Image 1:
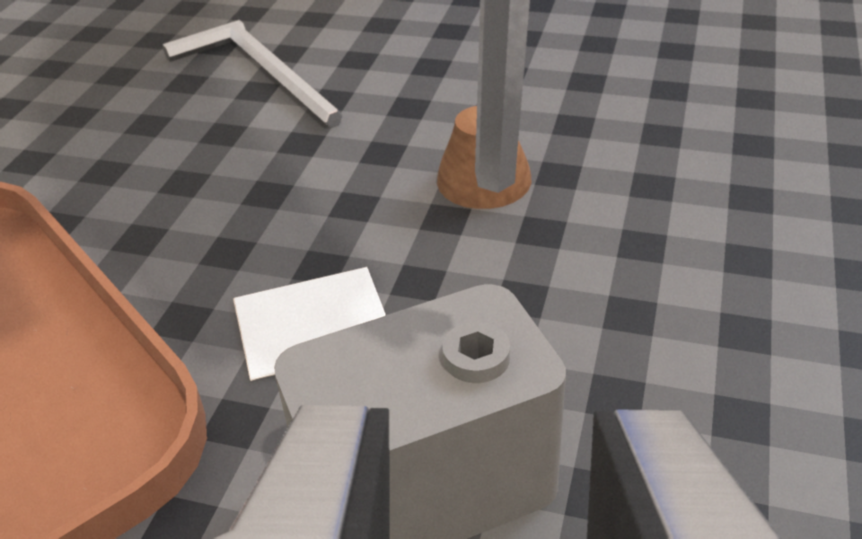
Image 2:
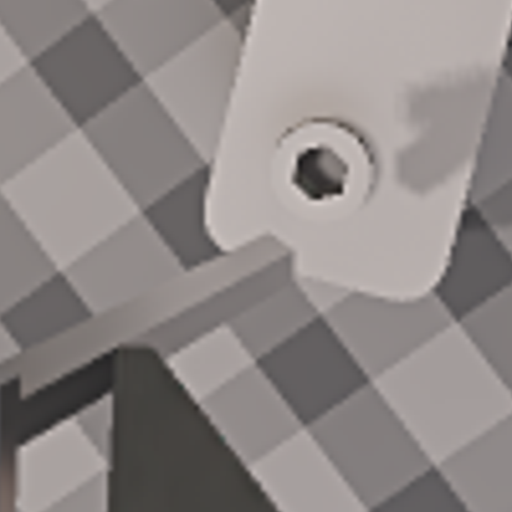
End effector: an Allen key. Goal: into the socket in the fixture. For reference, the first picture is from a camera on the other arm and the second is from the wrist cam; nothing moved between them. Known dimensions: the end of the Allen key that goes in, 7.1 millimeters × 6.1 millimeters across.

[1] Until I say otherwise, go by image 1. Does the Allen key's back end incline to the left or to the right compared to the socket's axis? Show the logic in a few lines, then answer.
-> Tip at (494, 178)
30 mm back along its center line: (502, 33)
If it were straight, that would be at (493, 9)
The difference has a component of 8.0 px to the right
At about 7.04 px/mm, that's 8.0 / 7.04 = 1.1 mm
Its back end leans asin(1.1 / 30) = 2° that way, so its tip points to the left
=> Right
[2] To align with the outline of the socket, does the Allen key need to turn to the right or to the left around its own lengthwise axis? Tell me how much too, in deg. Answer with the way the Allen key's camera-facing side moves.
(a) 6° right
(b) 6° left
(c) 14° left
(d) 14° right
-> c
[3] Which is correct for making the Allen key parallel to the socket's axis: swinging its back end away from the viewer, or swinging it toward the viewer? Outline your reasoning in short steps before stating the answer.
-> If it were straight, the Allen key would be seen about 54° from end-on
It's seen about 43° from end-on
Its back end leans 54 - 43 = 11° toward the viewer, so its tip points away from the viewer
=> Away
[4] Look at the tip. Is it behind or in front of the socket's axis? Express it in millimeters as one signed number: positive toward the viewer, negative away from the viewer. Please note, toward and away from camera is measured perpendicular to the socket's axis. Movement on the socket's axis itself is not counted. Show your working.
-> Tip at (494, 178), socket at (476, 345)
Gap along the axis ≈ 41.1 mm
Pushed straight in, it lands at (495, 350)
Its miss has a component of 5.2 px toward the viewer
Scale that way ≈ 3.7 px/mm
Offset = 5.2 / 3.7 = 1.4 mm
=> 1.4
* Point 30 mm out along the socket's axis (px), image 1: (473, 226)
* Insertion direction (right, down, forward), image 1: [0.05, 0.75, 0.66]
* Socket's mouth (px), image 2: (320, 172)
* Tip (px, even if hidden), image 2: (268, 263)
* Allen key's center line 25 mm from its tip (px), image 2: (203, 298)
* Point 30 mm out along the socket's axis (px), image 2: (305, 223)
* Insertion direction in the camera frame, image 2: [0.14, -0.09, 0.99]
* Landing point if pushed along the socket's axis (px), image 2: (294, 187)
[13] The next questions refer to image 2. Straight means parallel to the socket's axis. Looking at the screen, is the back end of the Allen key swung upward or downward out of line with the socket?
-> upward
